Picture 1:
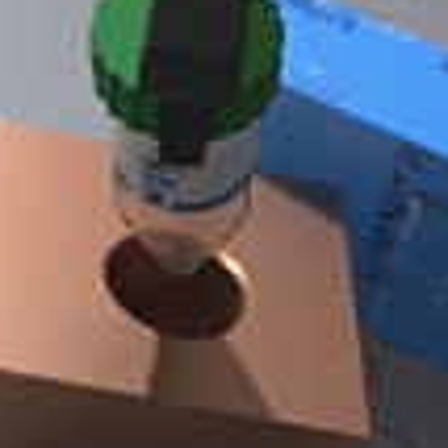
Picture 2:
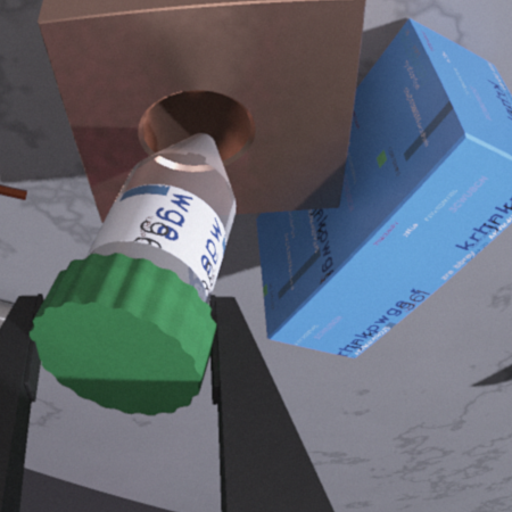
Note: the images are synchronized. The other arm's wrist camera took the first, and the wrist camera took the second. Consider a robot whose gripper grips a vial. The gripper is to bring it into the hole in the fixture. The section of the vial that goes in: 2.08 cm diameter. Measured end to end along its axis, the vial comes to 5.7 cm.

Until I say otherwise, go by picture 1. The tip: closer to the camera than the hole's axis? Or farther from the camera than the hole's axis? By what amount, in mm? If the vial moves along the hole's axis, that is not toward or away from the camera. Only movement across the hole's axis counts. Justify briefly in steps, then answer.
Picture 1: tip at (181, 262), hole at (177, 283)
Picture 2: tip at (202, 143), hole at (196, 133)
Let g be the gap along the axis, d the offset away from picture 1's camera, and s the offset to the right in picture 1
s ≈ -0.6 mm
In picture 1 it looks 3.3 mm out along the axis: 0.75 g + 0.66 d = 3.3
In picture 2 it looks 1.1 mm across the axis (right is positive): 0.98 d - 0.18 s = 1.1
Solving: g = 3.5 mm, d = 1.0 mm
Answer: Farther, 1.0 mm
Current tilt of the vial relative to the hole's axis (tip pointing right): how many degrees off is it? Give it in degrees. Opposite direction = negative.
10
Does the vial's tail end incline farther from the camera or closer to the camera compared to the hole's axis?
Closer
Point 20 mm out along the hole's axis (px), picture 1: (211, 190)
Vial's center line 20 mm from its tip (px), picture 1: (182, 187)
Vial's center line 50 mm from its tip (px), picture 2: (127, 328)
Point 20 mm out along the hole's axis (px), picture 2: (199, 209)
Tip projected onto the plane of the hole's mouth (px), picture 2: (202, 131)
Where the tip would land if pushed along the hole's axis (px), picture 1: (175, 278)
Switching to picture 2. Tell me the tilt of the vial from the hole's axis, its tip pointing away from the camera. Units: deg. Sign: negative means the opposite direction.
13
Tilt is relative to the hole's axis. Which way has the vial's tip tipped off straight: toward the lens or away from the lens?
Away from the lens, by 13°.
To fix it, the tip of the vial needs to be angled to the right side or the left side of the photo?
It needs to be angled to the left side.
